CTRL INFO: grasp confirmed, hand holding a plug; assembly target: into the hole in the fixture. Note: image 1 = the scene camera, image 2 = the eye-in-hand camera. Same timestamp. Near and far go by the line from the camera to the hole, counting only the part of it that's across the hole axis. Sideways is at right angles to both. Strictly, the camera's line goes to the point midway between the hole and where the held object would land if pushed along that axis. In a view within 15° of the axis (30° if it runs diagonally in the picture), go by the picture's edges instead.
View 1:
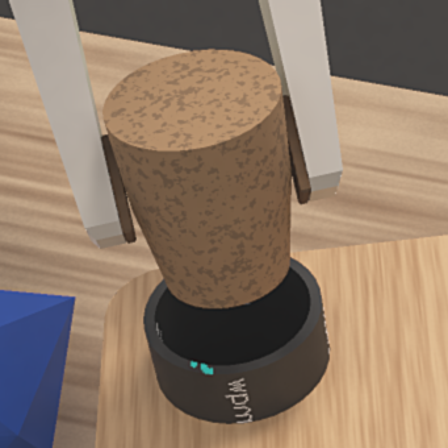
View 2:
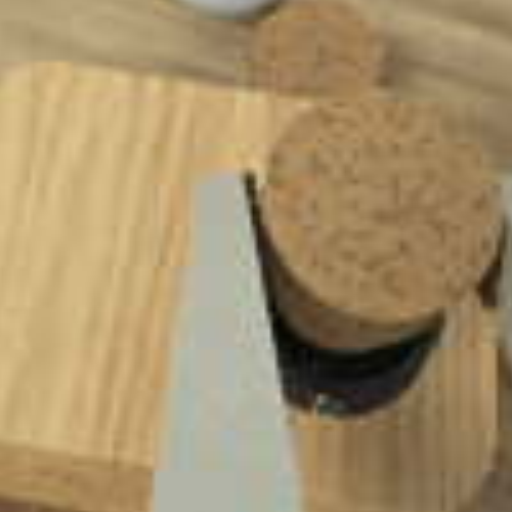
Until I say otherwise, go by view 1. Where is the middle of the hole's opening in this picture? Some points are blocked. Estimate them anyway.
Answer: [232, 308]
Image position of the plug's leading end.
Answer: [227, 267]
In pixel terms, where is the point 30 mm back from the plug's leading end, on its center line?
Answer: [192, 101]
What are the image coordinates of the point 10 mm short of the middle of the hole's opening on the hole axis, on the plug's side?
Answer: [222, 261]
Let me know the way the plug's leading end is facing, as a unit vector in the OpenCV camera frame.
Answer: [0.12, 0.76, 0.64]
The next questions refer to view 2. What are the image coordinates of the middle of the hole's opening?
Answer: [340, 286]
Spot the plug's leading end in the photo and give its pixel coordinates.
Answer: [344, 273]
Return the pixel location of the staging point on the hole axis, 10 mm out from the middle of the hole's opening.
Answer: [350, 260]
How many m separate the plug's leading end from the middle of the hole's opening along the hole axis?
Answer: 0.008 m
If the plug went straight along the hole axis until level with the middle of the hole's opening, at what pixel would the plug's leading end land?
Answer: [336, 293]
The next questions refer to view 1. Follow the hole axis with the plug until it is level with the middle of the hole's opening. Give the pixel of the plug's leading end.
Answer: [235, 303]
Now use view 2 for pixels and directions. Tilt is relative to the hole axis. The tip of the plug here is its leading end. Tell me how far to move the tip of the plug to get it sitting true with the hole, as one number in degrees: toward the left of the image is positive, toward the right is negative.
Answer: -1.8°
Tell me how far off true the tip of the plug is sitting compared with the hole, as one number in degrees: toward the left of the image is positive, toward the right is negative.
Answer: 1.8°
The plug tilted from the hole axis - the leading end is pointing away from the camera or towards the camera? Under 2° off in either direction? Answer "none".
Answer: away
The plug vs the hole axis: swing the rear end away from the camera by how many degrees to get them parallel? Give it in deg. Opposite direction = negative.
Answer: 3.8
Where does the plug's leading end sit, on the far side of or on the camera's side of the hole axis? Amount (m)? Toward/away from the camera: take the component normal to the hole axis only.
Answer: camera's side, 0.001 m
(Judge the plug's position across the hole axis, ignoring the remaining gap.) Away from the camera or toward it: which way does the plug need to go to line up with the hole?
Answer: away
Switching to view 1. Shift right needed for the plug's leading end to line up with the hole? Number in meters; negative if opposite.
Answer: -0.001
